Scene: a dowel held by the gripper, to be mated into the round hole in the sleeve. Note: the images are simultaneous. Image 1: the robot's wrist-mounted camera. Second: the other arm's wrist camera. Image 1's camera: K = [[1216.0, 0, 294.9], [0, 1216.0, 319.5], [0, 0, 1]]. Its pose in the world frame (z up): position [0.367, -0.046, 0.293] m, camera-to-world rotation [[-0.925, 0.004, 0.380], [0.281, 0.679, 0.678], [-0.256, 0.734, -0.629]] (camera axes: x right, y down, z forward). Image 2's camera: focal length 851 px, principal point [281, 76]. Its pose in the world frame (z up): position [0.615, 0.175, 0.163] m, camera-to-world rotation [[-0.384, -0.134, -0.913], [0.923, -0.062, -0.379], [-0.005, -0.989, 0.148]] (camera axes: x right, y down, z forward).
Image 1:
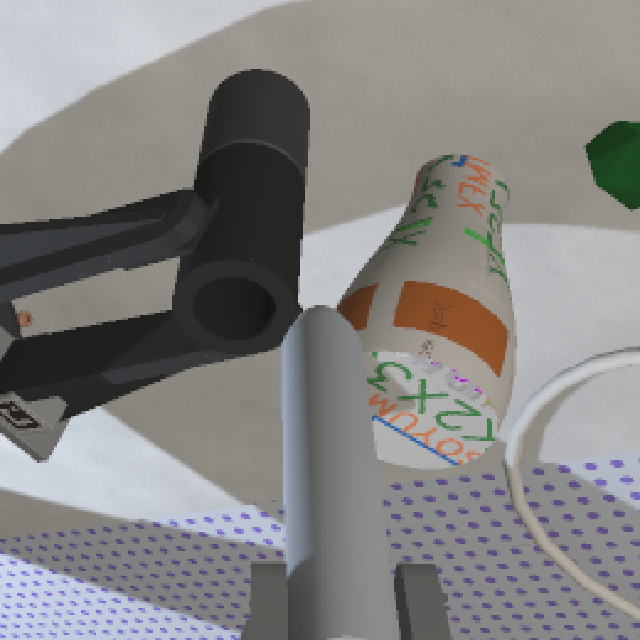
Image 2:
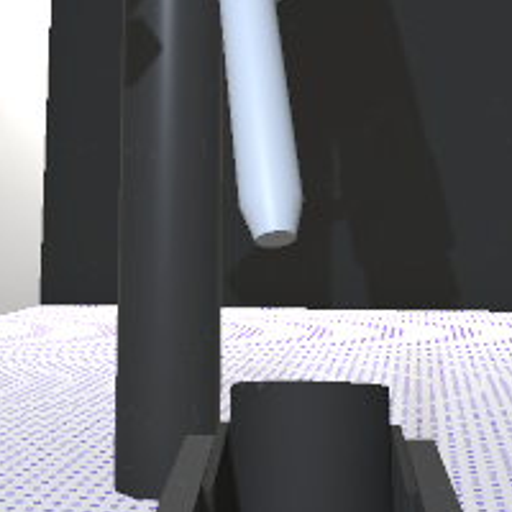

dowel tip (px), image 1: [320, 326]
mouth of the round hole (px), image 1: [234, 309]
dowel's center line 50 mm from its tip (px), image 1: [332, 496]
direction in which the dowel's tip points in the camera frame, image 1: [-0.02, -0.48, 0.88]
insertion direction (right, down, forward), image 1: [0.05, -0.66, 0.75]
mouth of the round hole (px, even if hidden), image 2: [309, 385]
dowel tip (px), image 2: [275, 239]
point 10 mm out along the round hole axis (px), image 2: [310, 323]
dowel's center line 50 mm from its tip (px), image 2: [252, 48]
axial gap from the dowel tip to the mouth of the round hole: 30.8 mm
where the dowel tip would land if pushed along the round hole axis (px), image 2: [272, 393]
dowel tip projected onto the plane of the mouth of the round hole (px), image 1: [324, 223]
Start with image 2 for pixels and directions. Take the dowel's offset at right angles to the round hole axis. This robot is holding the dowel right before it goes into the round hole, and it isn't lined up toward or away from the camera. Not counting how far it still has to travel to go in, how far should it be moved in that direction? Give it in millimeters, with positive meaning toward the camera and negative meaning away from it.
+28.8 mm
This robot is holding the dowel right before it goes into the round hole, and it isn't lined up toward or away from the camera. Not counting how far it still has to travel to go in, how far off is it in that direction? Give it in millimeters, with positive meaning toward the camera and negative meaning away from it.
-28.8 mm
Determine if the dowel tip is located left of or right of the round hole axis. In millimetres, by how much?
left, 6.8 mm
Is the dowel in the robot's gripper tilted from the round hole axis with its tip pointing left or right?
right
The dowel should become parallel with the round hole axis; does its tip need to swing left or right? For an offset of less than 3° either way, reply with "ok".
left
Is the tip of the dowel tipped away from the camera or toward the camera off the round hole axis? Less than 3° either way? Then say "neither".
toward
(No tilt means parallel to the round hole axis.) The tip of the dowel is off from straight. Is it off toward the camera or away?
toward
